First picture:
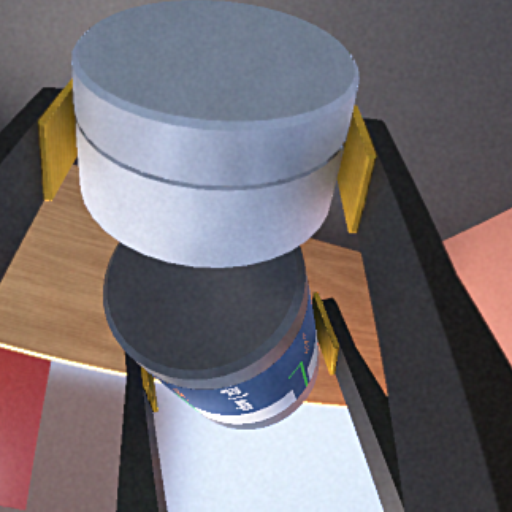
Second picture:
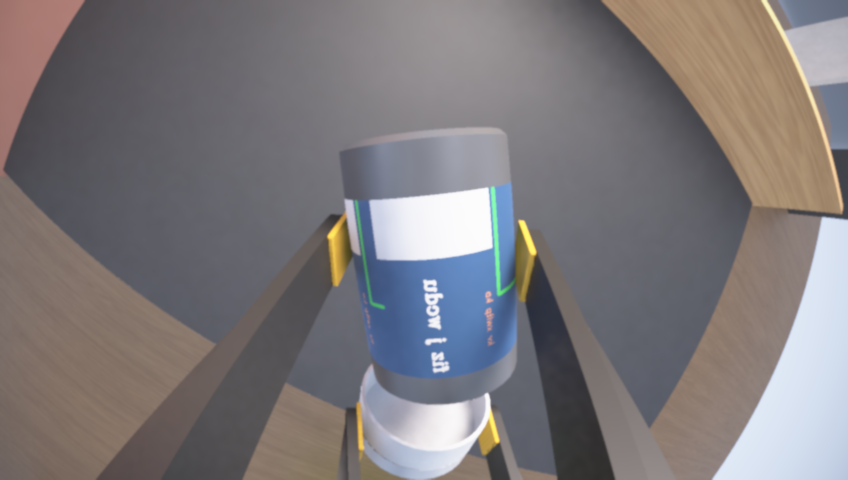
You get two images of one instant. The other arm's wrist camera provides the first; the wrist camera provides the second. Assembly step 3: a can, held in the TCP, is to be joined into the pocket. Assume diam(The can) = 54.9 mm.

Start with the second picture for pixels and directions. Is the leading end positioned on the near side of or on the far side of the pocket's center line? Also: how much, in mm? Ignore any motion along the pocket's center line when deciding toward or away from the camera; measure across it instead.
5.5 mm to the near side

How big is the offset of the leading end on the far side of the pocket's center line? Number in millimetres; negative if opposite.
-5.5

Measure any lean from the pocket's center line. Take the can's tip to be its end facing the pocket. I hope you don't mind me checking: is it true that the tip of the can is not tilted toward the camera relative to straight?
No

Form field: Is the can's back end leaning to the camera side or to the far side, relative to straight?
The back end leans 11° to the far side.

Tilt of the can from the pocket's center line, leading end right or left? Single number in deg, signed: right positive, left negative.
21

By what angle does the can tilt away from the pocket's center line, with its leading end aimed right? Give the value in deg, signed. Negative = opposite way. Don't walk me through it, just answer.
21
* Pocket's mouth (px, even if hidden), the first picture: (207, 175)
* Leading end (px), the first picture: (198, 275)
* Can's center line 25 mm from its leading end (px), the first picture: (218, 309)
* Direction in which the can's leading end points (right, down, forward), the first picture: [-0.22, -0.62, -0.75]
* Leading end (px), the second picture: (445, 364)
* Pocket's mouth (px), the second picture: (427, 393)
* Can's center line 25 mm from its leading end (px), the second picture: (439, 306)
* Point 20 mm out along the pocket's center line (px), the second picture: (437, 365)
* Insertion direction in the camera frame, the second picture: [-0.21, 0.86, 0.47]
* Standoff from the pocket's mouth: 28.3 mm
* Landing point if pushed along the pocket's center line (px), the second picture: (429, 404)
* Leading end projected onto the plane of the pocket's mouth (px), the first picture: (205, 191)

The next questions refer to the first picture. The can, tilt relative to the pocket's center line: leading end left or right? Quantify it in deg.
15 degrees left

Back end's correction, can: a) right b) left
b
